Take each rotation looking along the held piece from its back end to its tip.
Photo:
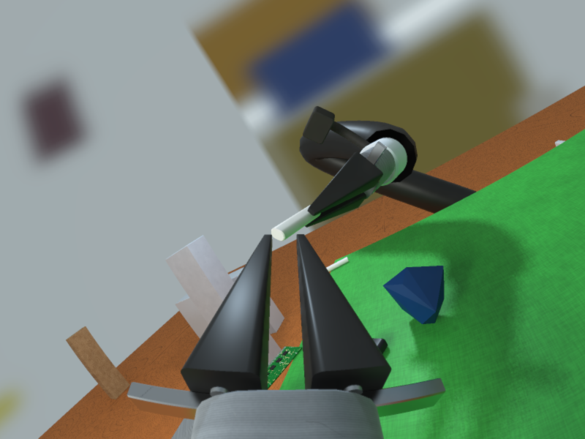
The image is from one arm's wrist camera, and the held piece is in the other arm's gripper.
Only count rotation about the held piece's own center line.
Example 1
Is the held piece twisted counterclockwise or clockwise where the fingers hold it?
Clockwise
